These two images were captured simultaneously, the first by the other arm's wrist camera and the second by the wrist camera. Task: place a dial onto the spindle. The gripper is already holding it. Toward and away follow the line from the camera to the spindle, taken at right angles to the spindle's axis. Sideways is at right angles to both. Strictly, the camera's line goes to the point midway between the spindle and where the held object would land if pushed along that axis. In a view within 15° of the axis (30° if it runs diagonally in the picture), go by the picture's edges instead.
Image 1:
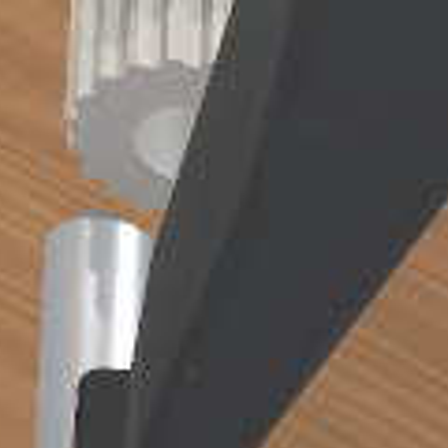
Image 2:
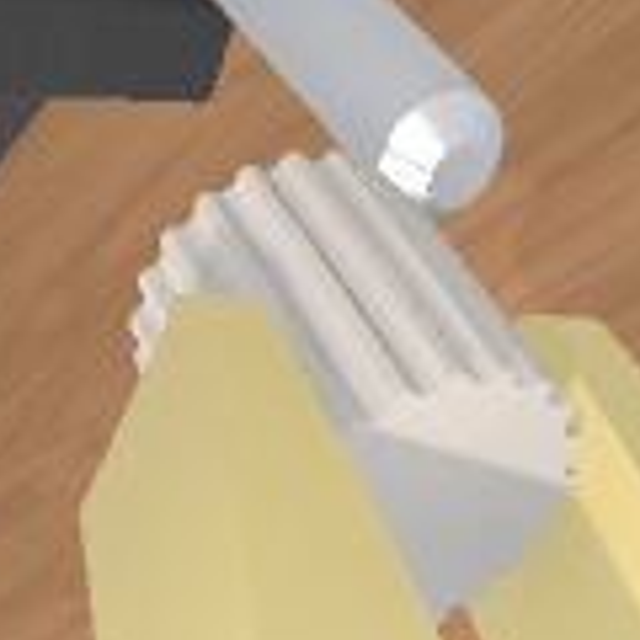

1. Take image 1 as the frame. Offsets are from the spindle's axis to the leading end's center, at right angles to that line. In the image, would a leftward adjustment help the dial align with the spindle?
Yes
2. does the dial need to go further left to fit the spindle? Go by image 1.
yes
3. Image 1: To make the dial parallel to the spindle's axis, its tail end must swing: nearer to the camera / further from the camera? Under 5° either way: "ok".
ok
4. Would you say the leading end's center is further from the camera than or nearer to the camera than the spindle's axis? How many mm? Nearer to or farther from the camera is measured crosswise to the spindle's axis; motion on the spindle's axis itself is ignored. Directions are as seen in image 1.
nearer, 9.9 mm
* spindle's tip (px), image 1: (103, 227)
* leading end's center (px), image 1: (196, 146)
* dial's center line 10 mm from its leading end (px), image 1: (200, 12)
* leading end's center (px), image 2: (279, 290)
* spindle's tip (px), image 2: (460, 176)
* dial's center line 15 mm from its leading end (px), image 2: (409, 497)
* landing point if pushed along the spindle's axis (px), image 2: (277, 288)
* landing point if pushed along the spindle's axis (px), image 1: (195, 148)
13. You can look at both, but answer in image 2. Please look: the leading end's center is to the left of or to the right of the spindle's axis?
left
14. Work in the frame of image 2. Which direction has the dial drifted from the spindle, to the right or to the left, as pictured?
It has drifted to the left.
